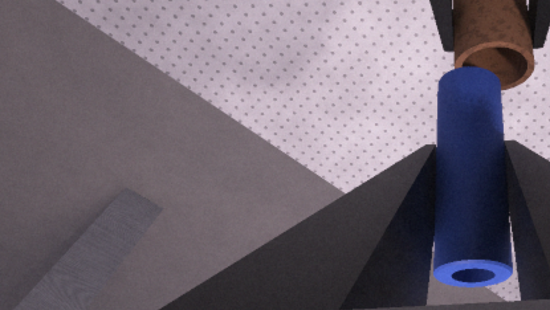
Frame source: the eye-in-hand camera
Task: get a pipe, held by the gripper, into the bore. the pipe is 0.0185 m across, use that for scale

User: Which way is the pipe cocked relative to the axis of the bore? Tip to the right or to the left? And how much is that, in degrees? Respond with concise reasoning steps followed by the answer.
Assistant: Tip at [469, 86]
50 mm back along its center line: [472, 254]
If it were straight, that would be at [476, 255]
The difference has a component of 2.9 px to the left
At about 4.2 px/mm, that's 2.9 / 4.2 = 0.7 mm
Its rear end leans asin(0.7 / 50) = 1° that way, so its tip points to the right
Final answer: right, 1°
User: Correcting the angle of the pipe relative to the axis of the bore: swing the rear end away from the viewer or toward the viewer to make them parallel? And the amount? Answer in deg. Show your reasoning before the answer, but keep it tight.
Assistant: If it were straight, the pipe would be seen about 54° from end-on
It's seen about 53° from end-on
Its rear end leans 54 - 53 = 1° toward the viewer, so its tip points away from the viewer
Final answer: away, 1°
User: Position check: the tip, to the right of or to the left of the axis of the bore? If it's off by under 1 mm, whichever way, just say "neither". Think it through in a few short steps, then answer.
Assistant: Tip at [469, 86], bore at [494, 68]
Gap along the axis ≈ 0.4 mm
Pushed straight in, it lands at [469, 85]
Its miss has a component of 26.3 px to the left
Scale that way ≈ 3.46 px/mm
Offset = 26.3 / 3.46 = 7.6 mm
Final answer: left
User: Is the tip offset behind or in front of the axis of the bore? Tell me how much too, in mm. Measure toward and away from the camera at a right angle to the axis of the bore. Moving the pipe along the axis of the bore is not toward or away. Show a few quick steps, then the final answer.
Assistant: Tip at [469, 86], bore at [494, 68]
Gap along the axis ≈ 0.4 mm
Pushed straight in, it lands at [469, 85]
Its miss has a component of 15.8 px away from the viewer
Scale that way ≈ 2.08 px/mm
Offset = 15.8 / 2.08 = 7.6 mm
Final answer: behind, 7.6 mm
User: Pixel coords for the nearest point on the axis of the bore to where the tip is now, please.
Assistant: [494, 69]
